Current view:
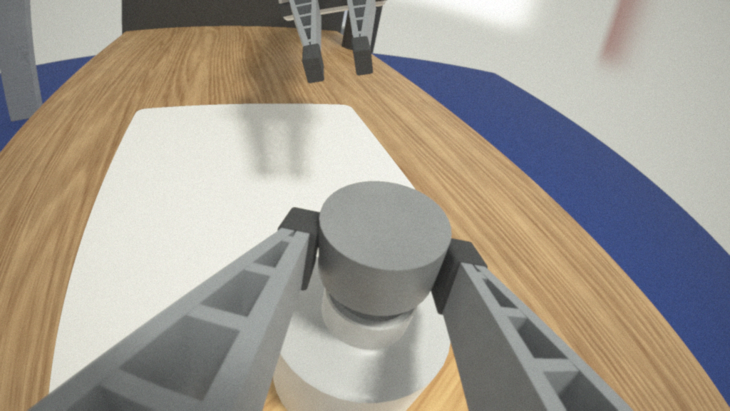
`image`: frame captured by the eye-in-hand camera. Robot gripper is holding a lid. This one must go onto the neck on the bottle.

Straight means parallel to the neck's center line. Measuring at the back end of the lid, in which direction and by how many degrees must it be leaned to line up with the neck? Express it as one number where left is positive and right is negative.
-4°
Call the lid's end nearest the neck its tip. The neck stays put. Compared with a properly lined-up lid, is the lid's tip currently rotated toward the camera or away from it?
The tip is rotated 3° away from the camera.
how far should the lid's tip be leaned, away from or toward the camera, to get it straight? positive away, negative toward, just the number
-3°
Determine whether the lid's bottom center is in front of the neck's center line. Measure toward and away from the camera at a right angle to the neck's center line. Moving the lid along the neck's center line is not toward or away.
no
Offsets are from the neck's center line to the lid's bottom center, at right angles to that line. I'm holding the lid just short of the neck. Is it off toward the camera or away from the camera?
It's off away from the camera.
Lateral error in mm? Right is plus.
-1.1 mm
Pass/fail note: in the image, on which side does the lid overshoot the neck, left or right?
Left
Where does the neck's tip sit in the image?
(373, 288)
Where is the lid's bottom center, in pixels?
(376, 267)
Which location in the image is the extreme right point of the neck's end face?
(416, 302)
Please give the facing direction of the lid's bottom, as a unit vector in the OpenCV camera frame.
[-0.11, 0.78, 0.62]
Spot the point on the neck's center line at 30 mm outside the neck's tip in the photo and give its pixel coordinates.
(395, 221)
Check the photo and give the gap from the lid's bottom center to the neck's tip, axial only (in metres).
0.0091
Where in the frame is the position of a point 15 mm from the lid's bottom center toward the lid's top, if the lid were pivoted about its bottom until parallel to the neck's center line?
(387, 232)
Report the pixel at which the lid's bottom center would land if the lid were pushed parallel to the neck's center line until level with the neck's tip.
(371, 285)
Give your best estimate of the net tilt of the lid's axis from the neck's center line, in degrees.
5
